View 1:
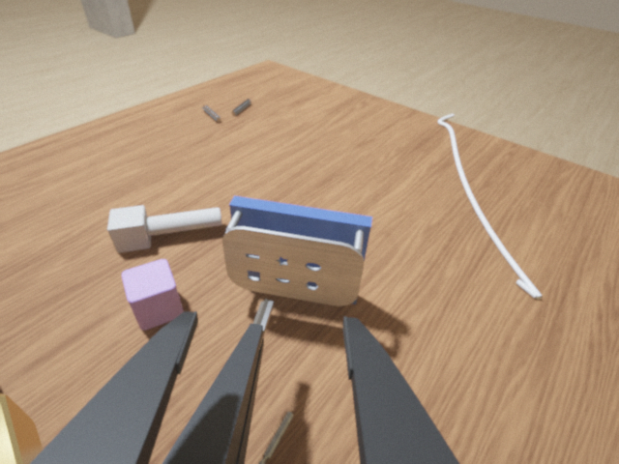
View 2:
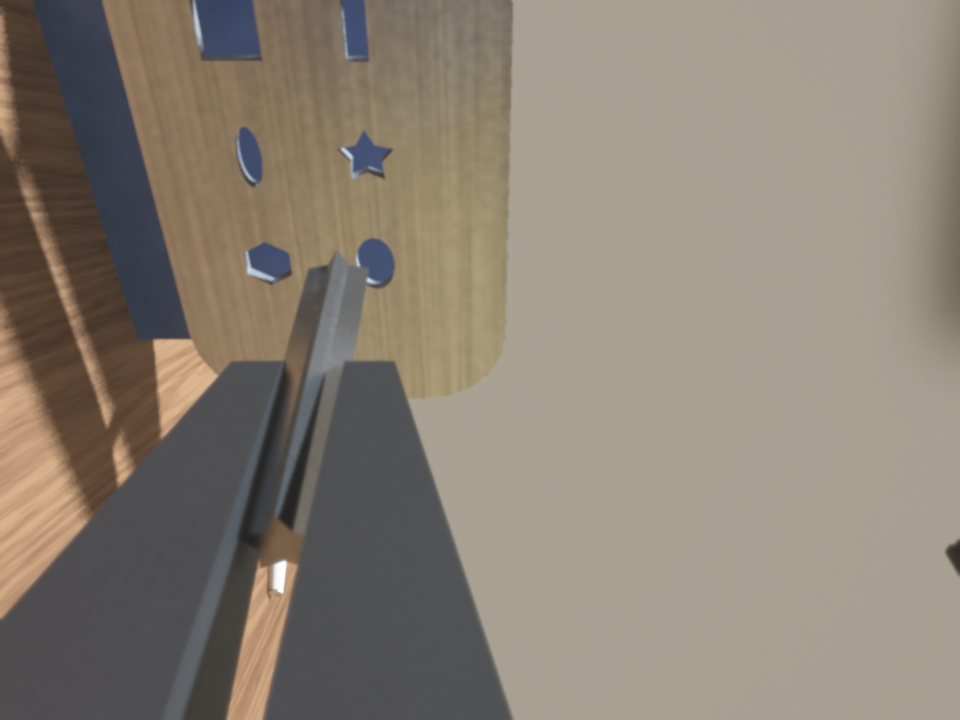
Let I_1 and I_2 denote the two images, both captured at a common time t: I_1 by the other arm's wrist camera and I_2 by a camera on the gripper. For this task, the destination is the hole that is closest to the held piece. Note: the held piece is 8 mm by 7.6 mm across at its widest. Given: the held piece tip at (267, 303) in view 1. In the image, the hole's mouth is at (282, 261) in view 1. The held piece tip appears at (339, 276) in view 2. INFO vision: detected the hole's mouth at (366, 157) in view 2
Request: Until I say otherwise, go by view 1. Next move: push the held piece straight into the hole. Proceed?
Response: Yes. It's lined up and straight, so slide it straight in.
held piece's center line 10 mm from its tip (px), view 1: (263, 316)
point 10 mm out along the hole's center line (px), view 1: (278, 272)
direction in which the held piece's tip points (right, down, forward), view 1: [0.19, -0.65, 0.74]
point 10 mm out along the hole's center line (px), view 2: (359, 187)
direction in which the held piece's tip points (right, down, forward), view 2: [0.00, -0.63, 0.77]
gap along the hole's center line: 34.9 mm
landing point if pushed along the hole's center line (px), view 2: (366, 156)
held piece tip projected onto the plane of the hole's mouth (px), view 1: (282, 261)
